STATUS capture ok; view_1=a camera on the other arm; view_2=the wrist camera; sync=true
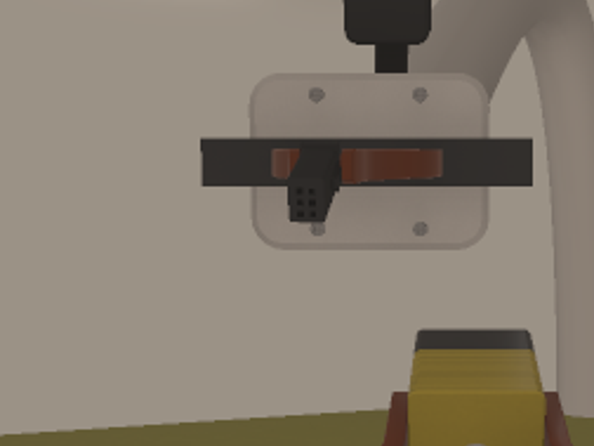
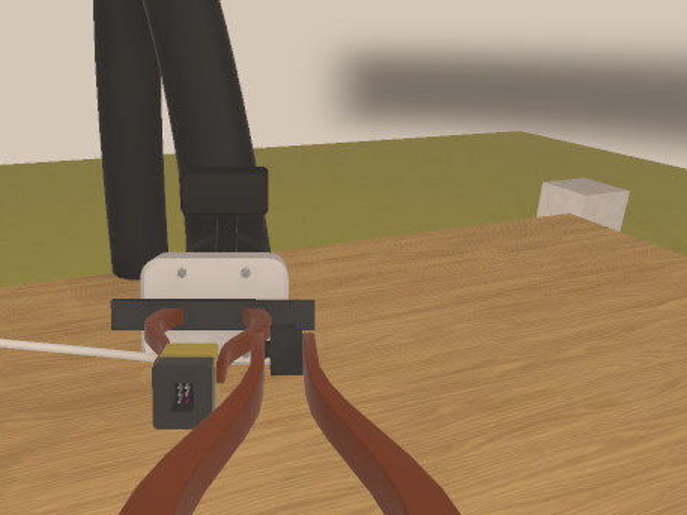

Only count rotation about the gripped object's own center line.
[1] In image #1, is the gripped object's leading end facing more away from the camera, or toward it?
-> toward

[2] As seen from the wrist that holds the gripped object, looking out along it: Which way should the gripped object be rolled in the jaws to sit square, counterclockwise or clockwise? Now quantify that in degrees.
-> clockwise, 1 degree

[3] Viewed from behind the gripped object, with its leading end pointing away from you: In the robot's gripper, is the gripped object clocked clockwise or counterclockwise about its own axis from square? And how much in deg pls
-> counterclockwise, 1 degree
